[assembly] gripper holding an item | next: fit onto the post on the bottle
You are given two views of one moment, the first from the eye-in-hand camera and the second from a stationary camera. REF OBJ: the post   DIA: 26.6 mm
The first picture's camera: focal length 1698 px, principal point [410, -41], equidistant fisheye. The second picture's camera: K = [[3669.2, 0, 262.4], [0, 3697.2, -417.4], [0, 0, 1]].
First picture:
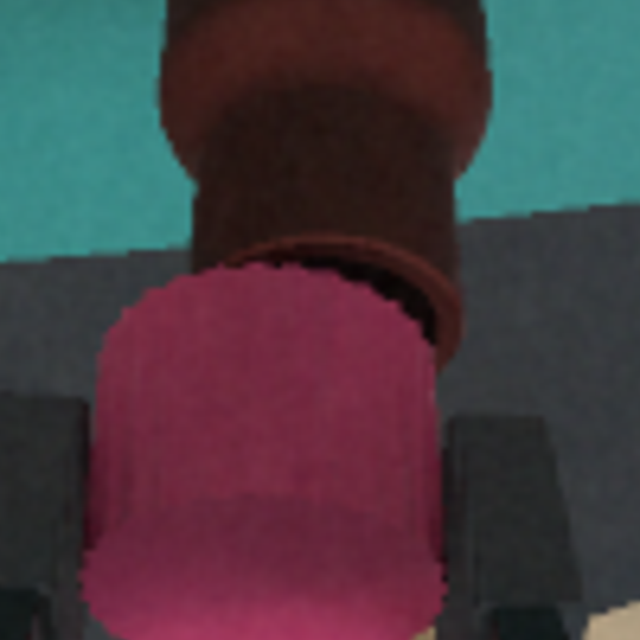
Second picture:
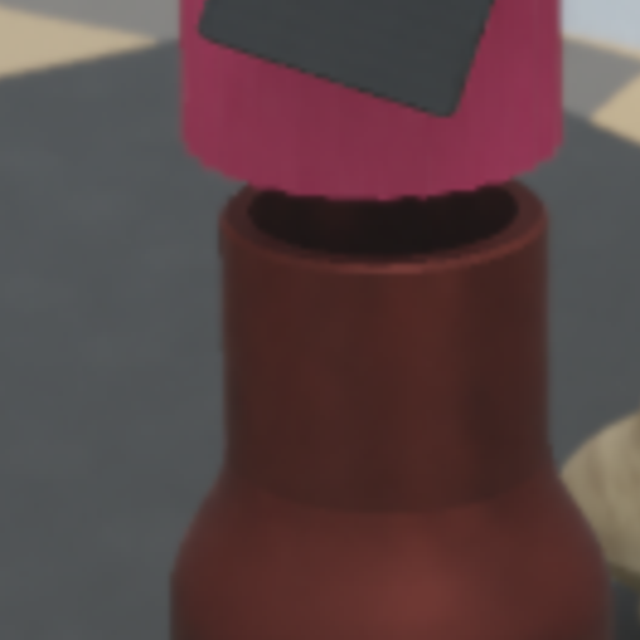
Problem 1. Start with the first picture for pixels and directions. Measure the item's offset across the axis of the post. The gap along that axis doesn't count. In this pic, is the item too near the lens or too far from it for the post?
Too far

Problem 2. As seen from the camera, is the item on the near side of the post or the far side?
far

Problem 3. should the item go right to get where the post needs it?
yes

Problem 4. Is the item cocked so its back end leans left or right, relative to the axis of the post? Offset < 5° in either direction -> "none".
none

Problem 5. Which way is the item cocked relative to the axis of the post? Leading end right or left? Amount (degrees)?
0°
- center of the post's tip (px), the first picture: [324, 332]
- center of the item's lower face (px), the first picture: [266, 373]
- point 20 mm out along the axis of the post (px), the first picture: [324, 509]
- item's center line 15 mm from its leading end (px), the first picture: [264, 507]
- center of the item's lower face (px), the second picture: [372, 133]
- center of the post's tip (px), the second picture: [383, 208]
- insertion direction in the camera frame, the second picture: [0.02, 0.98, 0.17]
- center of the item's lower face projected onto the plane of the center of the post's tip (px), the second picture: [373, 186]
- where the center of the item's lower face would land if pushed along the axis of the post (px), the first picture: [268, 336]

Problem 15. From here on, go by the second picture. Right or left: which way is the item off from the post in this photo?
It's off to the left.
